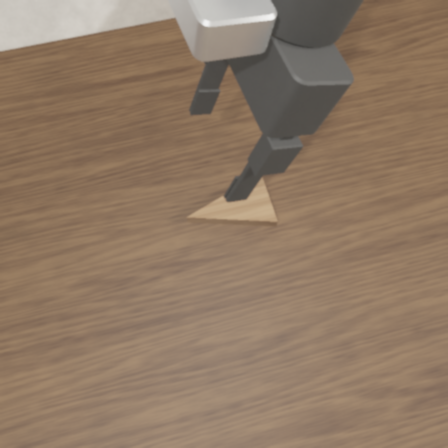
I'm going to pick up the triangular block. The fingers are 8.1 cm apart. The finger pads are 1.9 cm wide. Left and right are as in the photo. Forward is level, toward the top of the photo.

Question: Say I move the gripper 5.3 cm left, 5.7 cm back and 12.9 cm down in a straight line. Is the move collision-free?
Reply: No.
